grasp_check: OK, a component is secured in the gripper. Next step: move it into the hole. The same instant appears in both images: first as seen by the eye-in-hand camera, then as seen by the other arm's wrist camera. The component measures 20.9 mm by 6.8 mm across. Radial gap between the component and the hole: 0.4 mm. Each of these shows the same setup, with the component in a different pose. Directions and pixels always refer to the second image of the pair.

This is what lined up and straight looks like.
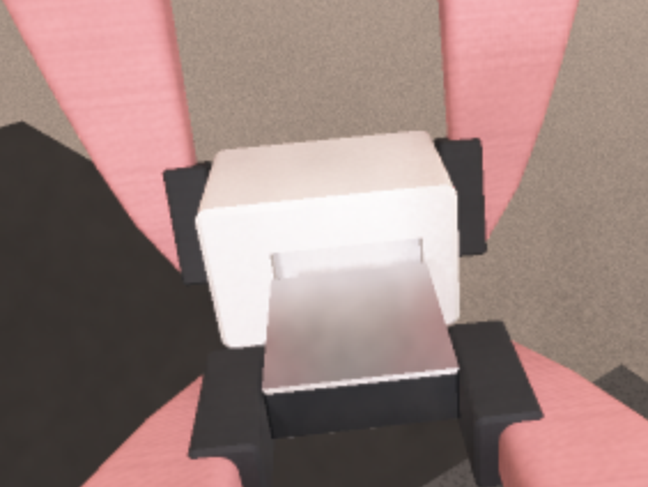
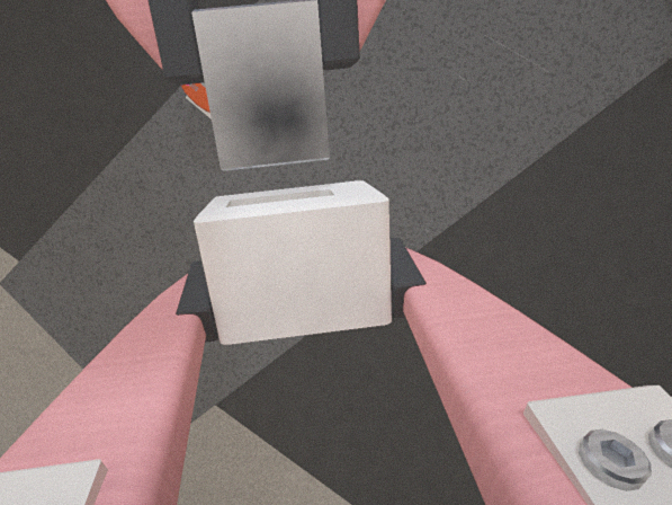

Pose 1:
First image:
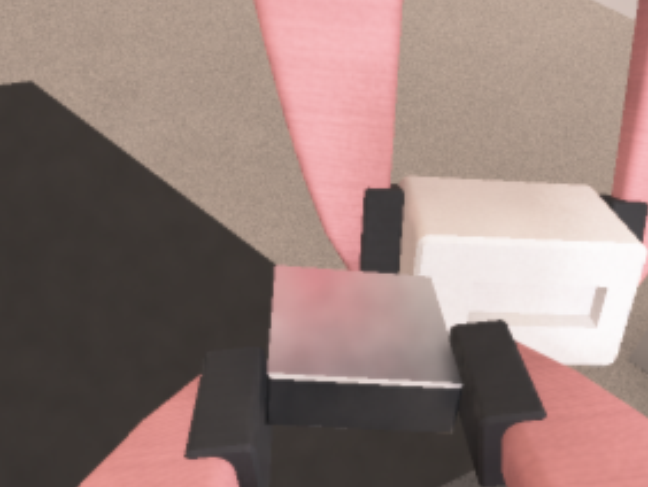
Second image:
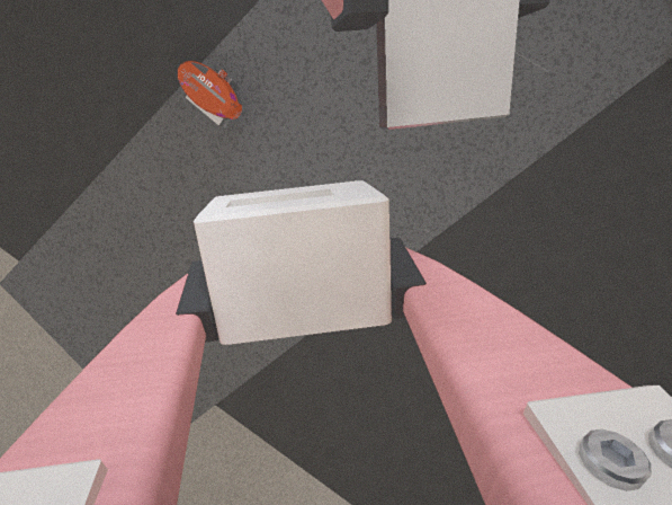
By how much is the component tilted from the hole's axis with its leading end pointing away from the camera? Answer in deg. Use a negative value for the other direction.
0
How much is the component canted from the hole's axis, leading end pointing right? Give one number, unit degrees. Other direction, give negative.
0
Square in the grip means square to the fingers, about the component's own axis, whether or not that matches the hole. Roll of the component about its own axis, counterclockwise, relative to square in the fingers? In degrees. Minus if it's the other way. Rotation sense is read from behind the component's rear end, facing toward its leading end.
-11
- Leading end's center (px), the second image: [441, 123]
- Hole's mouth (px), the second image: [280, 197]

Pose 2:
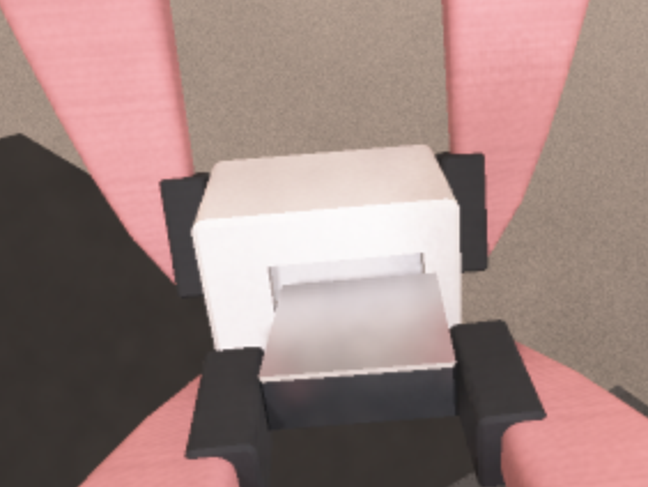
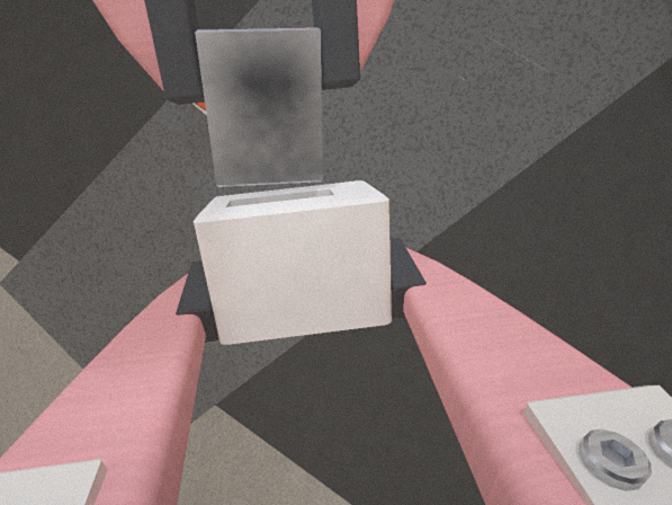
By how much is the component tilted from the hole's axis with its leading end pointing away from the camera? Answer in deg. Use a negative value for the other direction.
4
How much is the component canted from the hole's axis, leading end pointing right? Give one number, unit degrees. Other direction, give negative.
-3
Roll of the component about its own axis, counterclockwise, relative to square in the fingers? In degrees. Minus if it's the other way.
0
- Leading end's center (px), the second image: [270, 181]
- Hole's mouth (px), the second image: [280, 197]

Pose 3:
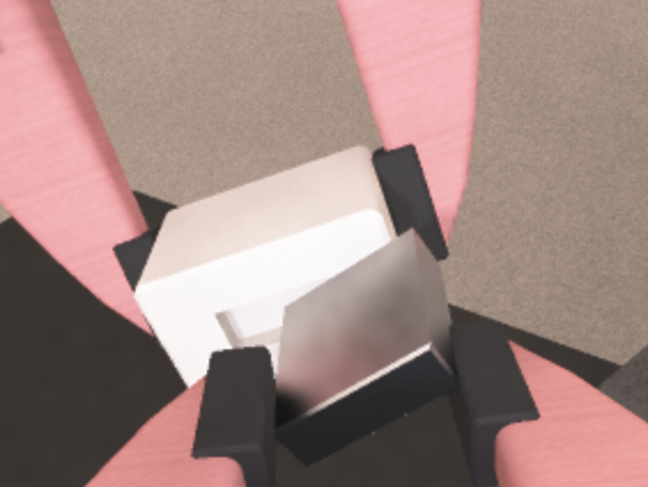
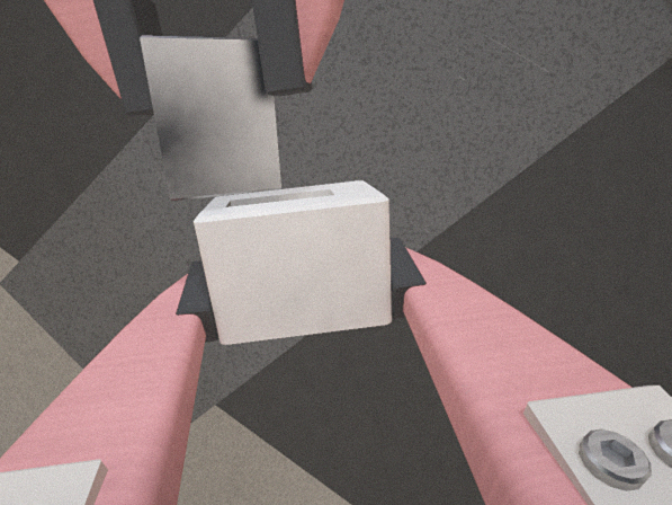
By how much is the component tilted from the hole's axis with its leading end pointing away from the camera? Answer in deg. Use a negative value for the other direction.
-2
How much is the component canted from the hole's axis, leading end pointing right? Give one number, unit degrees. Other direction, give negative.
-3
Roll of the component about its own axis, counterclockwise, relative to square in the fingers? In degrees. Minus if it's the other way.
30
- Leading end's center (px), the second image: [226, 193]
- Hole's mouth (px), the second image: [280, 197]
